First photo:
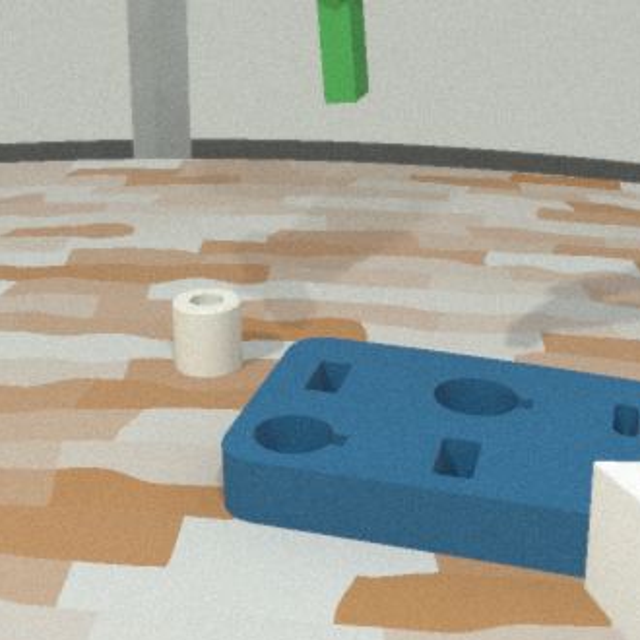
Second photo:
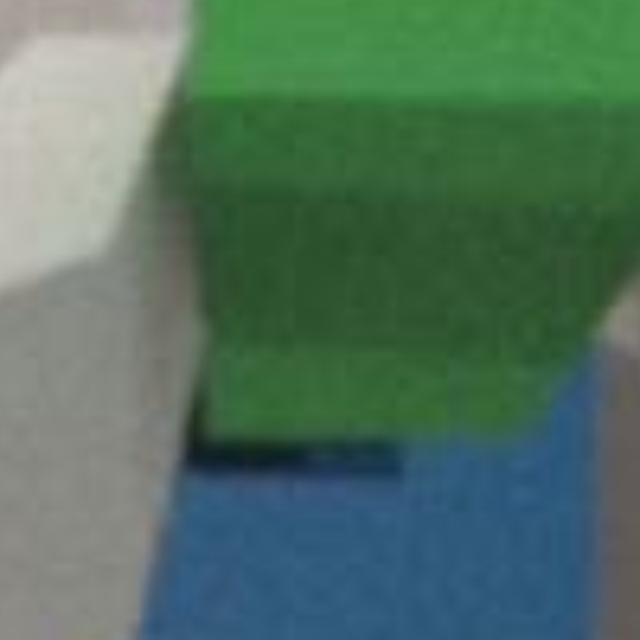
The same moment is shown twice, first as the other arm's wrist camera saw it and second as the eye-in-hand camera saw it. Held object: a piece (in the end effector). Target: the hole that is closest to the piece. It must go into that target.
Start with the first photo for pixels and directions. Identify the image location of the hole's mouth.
[329, 376]

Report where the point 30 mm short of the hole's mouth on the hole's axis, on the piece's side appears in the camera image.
[331, 275]

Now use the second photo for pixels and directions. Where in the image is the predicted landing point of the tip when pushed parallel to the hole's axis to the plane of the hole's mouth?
[318, 459]

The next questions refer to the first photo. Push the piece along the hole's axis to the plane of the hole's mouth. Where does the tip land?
[341, 374]

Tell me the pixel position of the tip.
[347, 97]

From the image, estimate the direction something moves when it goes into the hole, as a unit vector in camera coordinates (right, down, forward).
[0.00, 0.82, 0.58]

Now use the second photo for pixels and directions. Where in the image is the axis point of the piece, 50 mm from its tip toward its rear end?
[433, 125]

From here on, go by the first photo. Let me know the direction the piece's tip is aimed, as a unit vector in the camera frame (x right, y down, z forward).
[0.08, 0.83, 0.56]

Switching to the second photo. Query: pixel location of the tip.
[363, 371]

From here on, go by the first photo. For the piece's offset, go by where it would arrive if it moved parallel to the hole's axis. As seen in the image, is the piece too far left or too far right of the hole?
Too far right

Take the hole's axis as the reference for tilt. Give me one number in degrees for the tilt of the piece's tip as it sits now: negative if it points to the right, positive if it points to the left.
-5°

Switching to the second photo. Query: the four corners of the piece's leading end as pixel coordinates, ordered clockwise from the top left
[206, 306], [516, 305], [520, 437], [206, 439]

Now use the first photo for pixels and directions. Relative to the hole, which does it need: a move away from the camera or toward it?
toward

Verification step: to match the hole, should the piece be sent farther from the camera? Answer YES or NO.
NO

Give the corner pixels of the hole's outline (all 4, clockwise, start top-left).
[322, 360], [353, 364], [336, 393], [303, 388]

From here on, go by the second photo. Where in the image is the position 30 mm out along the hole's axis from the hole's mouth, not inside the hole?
[302, 395]

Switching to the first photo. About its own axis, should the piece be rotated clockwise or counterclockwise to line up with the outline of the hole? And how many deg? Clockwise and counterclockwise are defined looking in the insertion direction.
clockwise, 2 deg

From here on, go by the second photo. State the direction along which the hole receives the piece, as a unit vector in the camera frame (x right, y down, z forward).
[-0.09, 0.15, 0.99]

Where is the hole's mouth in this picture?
[293, 425]

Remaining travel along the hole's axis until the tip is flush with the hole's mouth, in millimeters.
78 mm

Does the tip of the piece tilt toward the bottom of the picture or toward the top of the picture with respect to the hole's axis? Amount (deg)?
down, 5 deg

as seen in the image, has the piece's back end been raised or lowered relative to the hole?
it's been raised.
